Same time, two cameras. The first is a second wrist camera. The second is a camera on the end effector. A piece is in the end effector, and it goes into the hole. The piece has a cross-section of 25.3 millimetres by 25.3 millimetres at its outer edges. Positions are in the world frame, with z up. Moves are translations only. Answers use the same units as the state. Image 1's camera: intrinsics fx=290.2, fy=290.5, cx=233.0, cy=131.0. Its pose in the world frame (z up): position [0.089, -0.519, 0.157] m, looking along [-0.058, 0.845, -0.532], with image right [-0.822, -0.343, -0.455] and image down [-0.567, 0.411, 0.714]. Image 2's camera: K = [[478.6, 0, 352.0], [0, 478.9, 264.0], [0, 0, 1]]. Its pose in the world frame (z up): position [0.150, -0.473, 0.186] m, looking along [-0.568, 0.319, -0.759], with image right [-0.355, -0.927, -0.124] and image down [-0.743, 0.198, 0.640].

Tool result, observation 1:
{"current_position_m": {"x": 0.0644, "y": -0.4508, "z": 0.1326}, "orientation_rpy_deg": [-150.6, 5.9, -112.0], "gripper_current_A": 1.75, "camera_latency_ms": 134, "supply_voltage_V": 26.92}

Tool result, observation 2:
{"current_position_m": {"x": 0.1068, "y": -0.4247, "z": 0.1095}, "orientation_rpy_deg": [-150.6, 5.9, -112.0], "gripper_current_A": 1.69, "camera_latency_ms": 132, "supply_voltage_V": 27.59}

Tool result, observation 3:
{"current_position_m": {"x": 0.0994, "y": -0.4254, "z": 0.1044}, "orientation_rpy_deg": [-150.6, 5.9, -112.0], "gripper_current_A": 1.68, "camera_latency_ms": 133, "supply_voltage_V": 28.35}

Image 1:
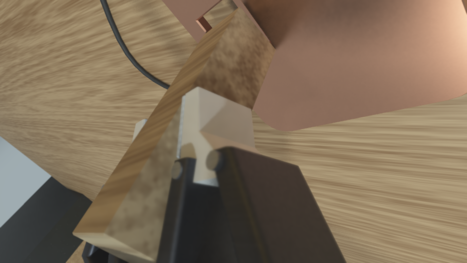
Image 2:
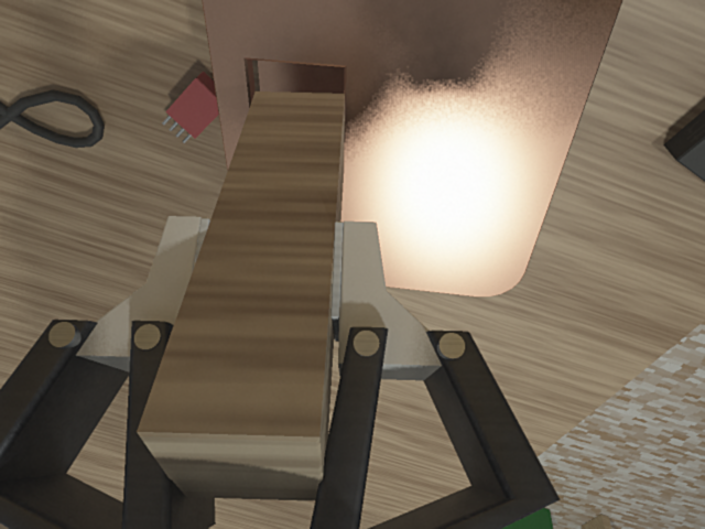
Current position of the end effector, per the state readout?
{"x": 0.0994, "y": -0.4254, "z": 0.1044}

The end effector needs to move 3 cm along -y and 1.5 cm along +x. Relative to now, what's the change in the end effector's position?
{"x": 0.0150, "y": -0.0300, "z": 0.0000}
